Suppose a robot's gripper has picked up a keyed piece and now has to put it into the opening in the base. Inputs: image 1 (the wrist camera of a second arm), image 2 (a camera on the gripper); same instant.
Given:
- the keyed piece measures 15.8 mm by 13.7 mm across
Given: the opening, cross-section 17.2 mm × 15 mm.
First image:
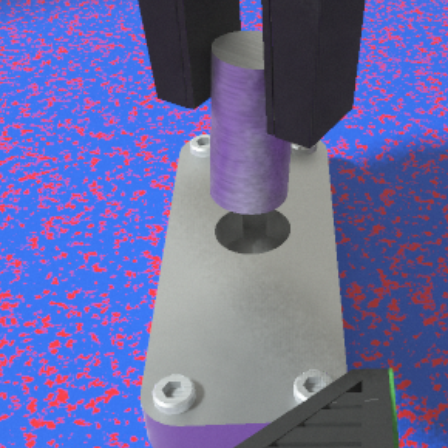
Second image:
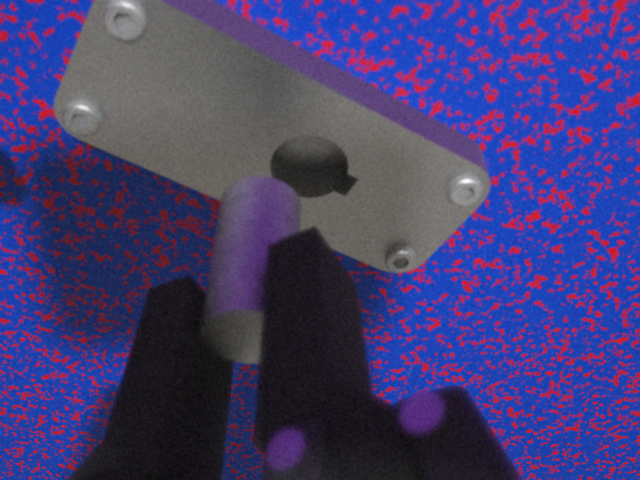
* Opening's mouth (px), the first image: (252, 229)
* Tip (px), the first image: (248, 191)
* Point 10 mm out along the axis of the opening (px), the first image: (250, 188)
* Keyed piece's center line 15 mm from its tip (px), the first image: (252, 117)
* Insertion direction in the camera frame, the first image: [-0.02, 0.78, 0.63]
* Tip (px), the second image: (261, 205)
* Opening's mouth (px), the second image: (309, 167)
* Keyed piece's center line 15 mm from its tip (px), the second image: (254, 273)
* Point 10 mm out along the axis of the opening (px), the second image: (308, 201)
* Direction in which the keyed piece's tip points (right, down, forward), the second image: [0.02, -0.74, 0.67]
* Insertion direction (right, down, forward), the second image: [0.00, -0.68, 0.73]
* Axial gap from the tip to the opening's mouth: 16 mm
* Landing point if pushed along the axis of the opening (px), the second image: (266, 148)
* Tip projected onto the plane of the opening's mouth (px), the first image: (253, 260)
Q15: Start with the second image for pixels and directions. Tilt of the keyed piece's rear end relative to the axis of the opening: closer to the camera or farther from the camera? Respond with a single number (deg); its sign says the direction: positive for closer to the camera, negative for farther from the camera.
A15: -5
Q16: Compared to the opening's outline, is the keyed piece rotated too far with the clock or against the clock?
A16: with
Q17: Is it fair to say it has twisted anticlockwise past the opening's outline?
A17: No
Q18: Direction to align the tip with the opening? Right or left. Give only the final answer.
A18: Right
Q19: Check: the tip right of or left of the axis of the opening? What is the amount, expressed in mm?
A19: 8 mm left
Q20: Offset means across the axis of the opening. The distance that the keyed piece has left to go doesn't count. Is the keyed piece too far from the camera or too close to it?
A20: Too close to the camera, by 4 mm.
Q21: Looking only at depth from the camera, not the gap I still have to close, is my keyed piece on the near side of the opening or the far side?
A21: It's on the near side.
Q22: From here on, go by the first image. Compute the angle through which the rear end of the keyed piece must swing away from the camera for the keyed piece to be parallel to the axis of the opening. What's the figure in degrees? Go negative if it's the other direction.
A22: -1
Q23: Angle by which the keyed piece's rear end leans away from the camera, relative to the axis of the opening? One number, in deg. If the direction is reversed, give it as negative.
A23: 1
